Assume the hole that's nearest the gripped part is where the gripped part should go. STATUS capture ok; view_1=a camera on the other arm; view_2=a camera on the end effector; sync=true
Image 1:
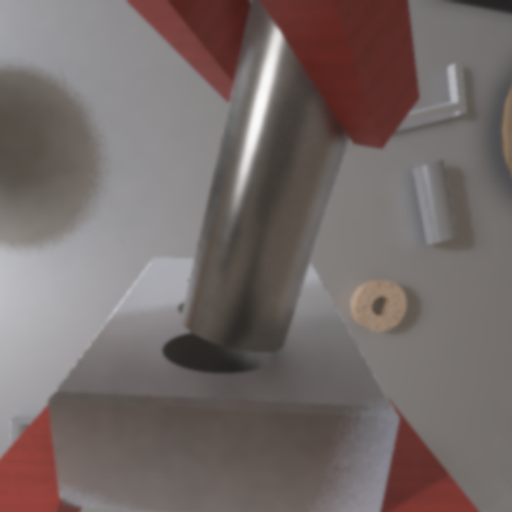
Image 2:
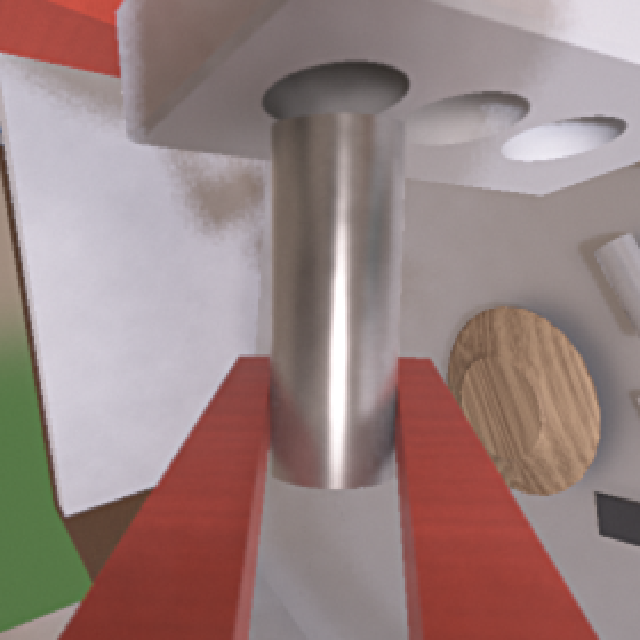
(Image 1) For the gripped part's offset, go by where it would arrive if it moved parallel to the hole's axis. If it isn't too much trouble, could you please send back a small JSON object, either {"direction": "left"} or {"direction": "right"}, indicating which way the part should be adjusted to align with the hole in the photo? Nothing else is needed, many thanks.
{"direction": "left"}
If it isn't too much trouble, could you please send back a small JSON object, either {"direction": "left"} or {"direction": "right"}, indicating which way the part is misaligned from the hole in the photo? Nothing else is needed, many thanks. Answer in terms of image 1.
{"direction": "right"}
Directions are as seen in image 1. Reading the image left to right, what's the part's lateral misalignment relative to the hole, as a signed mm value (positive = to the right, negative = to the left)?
+1.8 mm
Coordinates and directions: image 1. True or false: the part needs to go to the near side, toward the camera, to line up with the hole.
True
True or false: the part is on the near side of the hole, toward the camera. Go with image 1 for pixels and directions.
False
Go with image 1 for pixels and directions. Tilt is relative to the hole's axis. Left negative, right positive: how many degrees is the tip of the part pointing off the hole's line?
-12°
